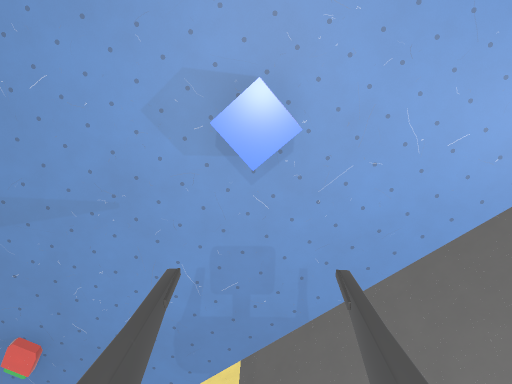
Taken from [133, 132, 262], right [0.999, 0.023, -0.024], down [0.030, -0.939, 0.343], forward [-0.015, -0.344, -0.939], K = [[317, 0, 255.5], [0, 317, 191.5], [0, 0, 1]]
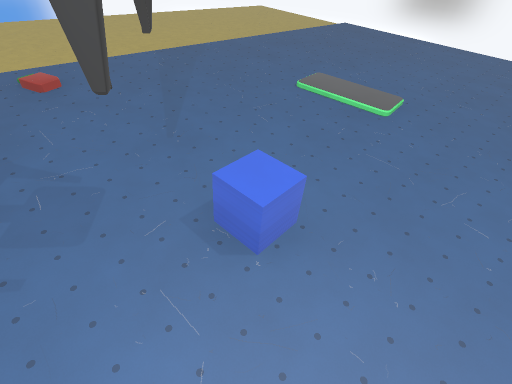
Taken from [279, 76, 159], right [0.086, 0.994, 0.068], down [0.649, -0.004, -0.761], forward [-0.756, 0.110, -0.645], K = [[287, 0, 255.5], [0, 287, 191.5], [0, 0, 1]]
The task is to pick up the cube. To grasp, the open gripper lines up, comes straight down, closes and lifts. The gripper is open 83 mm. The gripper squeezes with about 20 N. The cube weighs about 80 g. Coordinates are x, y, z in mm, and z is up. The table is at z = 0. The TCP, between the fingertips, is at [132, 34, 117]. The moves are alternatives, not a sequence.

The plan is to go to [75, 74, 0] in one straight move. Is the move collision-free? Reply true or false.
false

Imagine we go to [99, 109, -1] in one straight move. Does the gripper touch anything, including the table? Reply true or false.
true

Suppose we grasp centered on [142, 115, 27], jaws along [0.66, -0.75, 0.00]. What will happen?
It's held firmly, and lifts cleanly.

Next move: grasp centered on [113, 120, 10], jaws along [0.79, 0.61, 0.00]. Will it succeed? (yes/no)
yes

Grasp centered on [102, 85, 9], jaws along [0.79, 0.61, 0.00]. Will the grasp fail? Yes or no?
Yes

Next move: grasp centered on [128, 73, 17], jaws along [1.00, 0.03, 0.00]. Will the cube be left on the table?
Yes

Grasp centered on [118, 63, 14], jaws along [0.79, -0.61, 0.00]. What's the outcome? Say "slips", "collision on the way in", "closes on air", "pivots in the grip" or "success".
closes on air

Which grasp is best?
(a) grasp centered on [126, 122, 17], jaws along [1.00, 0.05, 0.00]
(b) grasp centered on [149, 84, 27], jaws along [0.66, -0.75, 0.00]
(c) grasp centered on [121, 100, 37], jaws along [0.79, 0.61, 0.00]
(c)

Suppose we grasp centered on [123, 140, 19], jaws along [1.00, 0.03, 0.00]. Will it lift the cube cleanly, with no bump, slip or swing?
No
